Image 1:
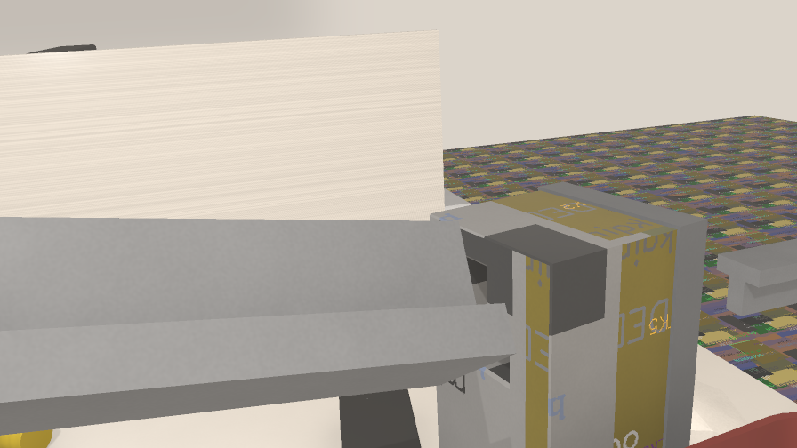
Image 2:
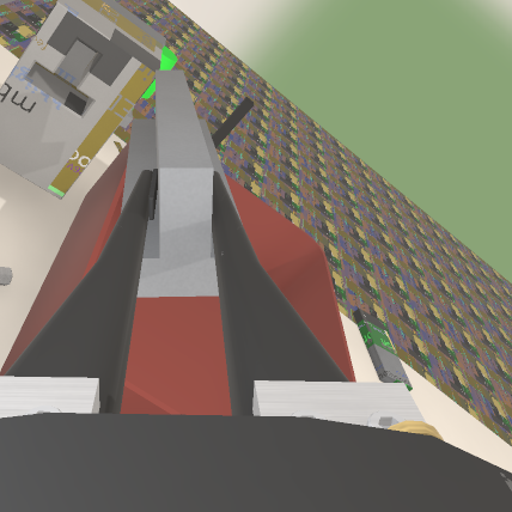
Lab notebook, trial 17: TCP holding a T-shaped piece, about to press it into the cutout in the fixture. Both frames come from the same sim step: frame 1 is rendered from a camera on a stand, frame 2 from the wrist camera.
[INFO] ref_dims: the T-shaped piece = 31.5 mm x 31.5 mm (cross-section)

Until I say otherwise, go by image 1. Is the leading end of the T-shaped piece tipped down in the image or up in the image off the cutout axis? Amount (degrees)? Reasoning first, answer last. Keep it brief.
Leading end at (459, 298)
50 mm back along its center line: (227, 309)
If it were straight, that would be at (234, 362)
The difference has a component of 51.9 px up in the image
At about 5.45 px/mm, that's 51.9 / 5.45 = 9.5 mm
Its back end leans asin(9.5 / 50) = 11° that way, so its leading end points down in the image
=> down, 11°
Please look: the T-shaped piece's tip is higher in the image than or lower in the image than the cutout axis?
higher
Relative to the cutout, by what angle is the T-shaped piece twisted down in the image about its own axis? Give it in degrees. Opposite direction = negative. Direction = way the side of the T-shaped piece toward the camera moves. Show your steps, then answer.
Across its leading end, its midline runs from (446, 231) to (474, 370)
Matched to the cutout, that would run from (469, 227) to (450, 366)
So it's rolled about 36° up in the image
=> -36
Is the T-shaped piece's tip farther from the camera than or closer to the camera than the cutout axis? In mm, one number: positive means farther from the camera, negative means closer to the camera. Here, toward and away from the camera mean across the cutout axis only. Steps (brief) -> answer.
Image 1: leading end at (459, 298), cutout at (473, 312)
Image 2: leading end at (169, 106), cutout at (70, 73)
Let g be the gap along the axis, d the offset away from image 1's camera, and s the offset downward in image 1
s ≈ -4.4 mm
In image 1 it looks 1.8 mm out along the axis: 0.85 g + 0.52 d + 0.01 s = 1.8
In image 2 it looks 43.1 mm across the axis (right is positive): -0.94 d + 0.35 s = 43.1
Solving: g = 31.2 mm, d = -47.5 mm
=> -47.5
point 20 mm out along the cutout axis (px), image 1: (415, 330)
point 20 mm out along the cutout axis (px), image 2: (62, 89)
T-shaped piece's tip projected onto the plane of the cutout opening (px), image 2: (170, 79)
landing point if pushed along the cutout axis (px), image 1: (568, 267)
